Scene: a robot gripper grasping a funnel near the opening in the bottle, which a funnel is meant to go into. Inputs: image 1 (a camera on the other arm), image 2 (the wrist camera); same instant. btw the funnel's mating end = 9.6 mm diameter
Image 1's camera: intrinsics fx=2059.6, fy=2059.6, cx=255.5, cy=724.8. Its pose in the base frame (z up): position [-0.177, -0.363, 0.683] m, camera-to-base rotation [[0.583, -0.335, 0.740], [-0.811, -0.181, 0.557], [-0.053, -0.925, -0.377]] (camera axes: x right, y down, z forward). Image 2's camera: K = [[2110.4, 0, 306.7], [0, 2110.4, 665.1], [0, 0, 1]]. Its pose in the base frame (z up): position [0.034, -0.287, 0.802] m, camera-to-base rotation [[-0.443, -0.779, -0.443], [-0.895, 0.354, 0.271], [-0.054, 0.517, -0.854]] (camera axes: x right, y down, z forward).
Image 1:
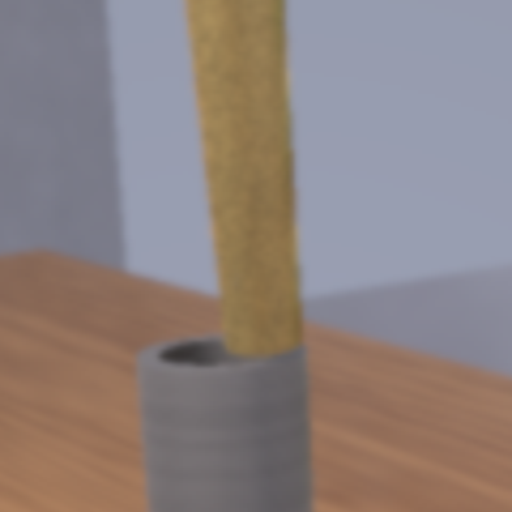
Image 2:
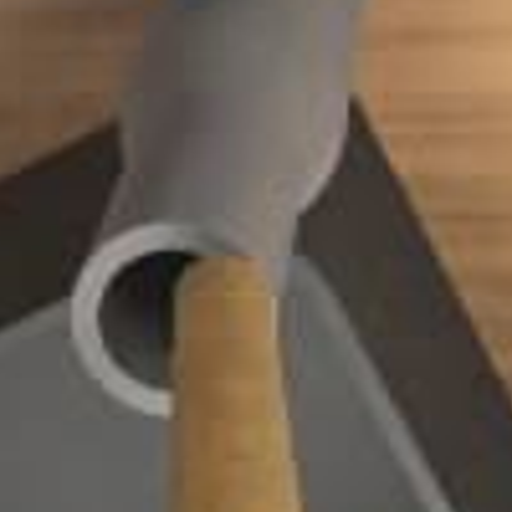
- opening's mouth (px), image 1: (221, 351)
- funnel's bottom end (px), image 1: (264, 341)
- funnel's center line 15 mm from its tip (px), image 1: (251, 189)
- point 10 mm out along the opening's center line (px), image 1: (215, 249)
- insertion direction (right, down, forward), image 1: [0.05, 0.92, 0.38]
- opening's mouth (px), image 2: (174, 322)
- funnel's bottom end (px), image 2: (221, 298)
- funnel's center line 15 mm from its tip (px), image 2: (227, 389)
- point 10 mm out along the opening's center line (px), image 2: (160, 371)
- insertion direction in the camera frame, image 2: [0.05, -0.52, 0.85]
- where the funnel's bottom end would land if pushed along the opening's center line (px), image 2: (223, 292)
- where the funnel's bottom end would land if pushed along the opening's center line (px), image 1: (265, 354)
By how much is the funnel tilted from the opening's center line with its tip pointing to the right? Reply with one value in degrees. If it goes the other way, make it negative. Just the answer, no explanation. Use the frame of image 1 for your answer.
2.0
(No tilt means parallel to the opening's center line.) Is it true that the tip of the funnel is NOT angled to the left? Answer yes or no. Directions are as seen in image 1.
yes
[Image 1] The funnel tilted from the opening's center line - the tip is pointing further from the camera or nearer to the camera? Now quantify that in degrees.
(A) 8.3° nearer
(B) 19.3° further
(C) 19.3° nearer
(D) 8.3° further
D
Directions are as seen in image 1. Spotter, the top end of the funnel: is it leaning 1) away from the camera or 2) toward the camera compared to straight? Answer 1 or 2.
2
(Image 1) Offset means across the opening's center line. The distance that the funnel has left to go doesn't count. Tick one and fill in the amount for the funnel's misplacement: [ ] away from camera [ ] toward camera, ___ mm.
Toward camera, 2 mm
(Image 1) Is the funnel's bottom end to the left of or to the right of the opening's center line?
right
